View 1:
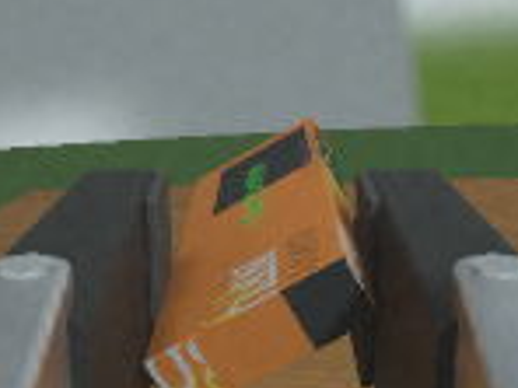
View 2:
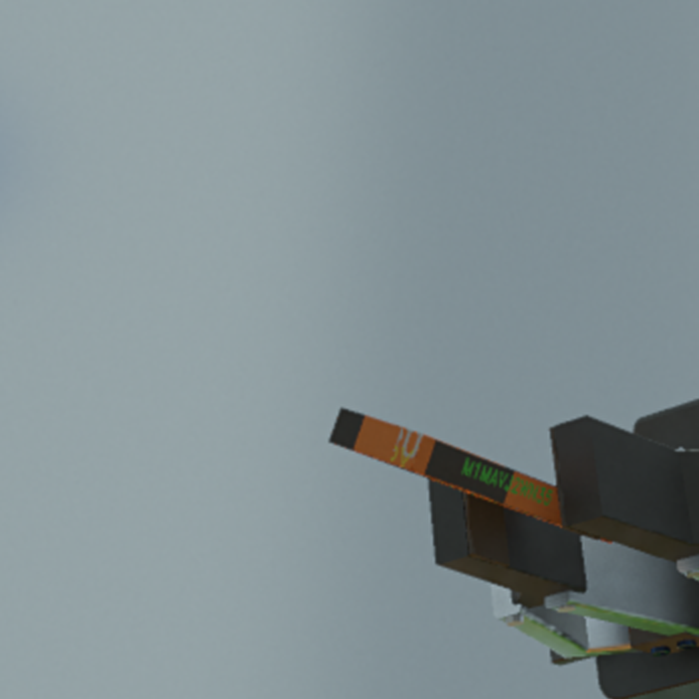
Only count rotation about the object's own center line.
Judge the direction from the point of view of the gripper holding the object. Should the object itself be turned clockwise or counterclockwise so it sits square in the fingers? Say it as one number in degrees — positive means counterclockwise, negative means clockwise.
-30.1

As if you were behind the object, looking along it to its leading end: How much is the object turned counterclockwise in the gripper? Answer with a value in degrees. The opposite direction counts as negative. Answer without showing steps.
30.1

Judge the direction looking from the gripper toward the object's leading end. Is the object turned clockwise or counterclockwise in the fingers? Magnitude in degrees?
counterclockwise, 30.1°

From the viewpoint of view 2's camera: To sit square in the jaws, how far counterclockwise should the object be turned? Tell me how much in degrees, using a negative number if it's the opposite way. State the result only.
30.1
